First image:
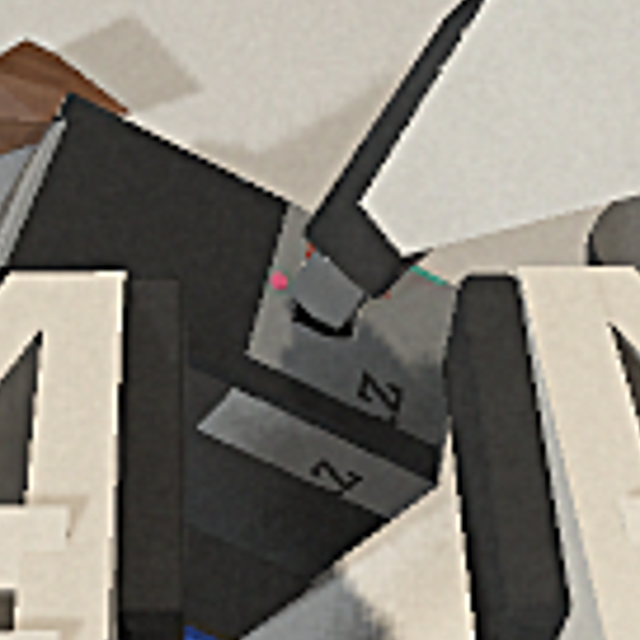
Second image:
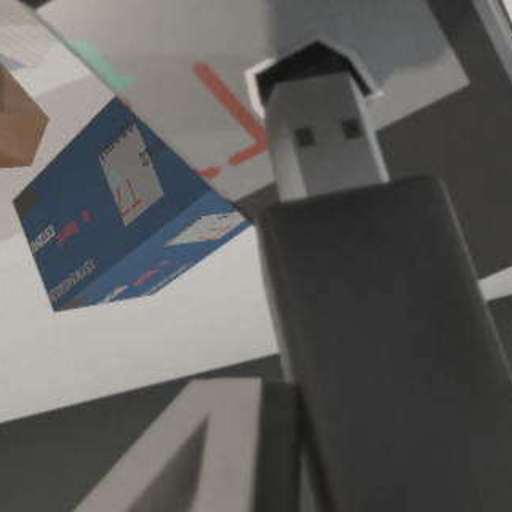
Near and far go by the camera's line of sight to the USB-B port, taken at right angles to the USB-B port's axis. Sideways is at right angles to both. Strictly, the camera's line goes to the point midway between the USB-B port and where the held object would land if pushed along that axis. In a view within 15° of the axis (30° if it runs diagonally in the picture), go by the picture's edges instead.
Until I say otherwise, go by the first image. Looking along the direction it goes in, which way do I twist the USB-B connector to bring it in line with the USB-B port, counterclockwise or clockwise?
Twist it 26° counterclockwise.
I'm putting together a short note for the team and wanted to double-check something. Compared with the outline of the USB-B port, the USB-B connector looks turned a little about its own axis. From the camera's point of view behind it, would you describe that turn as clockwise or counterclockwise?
Clockwise
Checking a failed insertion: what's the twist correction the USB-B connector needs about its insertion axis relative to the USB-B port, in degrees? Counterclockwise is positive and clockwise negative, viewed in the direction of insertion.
26°
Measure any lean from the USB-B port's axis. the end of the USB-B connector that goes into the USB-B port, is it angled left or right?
right
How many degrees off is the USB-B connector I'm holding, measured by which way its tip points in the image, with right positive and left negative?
5°
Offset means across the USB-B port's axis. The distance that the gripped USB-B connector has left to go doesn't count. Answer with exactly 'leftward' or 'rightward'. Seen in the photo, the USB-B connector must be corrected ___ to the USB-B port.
rightward
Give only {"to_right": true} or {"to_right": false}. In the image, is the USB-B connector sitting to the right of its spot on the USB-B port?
{"to_right": false}
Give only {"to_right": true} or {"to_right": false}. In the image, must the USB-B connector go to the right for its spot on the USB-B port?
{"to_right": true}
